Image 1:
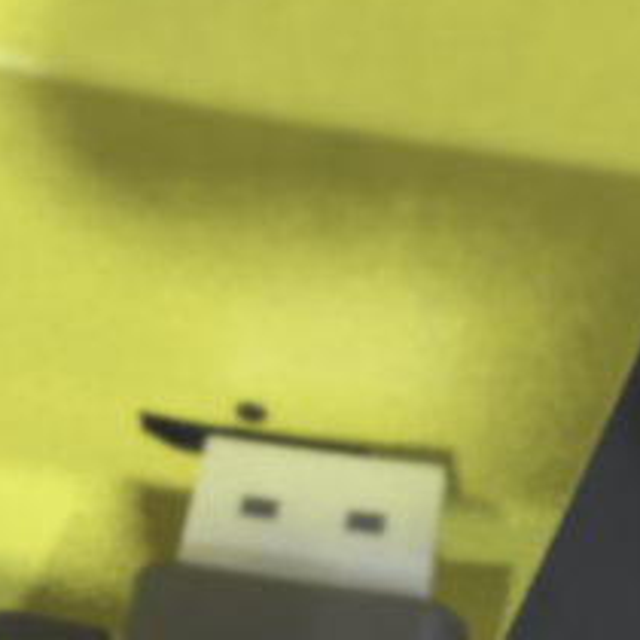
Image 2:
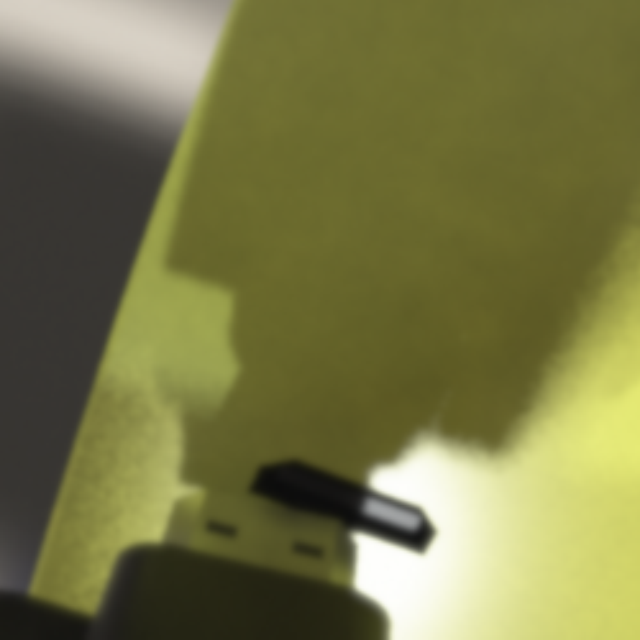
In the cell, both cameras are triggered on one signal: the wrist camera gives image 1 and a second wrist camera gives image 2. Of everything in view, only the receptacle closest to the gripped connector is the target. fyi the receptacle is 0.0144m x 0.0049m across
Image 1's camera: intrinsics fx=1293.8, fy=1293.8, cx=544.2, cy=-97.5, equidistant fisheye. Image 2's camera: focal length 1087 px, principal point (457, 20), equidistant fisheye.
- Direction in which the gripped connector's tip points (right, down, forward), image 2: [-0.02, -0.22, 0.98]
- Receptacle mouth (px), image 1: (252, 448)
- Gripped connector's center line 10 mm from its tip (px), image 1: (299, 619)

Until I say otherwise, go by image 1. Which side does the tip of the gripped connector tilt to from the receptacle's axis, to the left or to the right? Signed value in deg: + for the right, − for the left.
+2

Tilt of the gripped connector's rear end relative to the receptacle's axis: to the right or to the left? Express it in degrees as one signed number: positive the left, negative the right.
+2

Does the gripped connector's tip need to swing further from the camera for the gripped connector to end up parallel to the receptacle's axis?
Yes

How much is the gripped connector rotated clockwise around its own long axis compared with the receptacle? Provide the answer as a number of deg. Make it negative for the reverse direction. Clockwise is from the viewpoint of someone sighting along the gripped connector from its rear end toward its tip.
-8
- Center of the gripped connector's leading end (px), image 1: (328, 467)

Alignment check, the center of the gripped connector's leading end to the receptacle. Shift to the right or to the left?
Left

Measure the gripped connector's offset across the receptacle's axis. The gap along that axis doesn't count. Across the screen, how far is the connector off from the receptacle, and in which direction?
4.8 mm to the right
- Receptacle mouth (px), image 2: (347, 504)
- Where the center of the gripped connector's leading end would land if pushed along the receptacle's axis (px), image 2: (271, 509)
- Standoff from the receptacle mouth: 2.0 mm
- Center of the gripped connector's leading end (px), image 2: (266, 525)

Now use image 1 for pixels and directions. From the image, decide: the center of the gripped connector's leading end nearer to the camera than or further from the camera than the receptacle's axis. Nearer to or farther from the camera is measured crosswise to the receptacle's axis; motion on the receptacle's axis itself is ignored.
Nearer
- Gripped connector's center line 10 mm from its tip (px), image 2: (248, 616)
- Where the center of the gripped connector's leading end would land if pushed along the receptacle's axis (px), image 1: (333, 439)
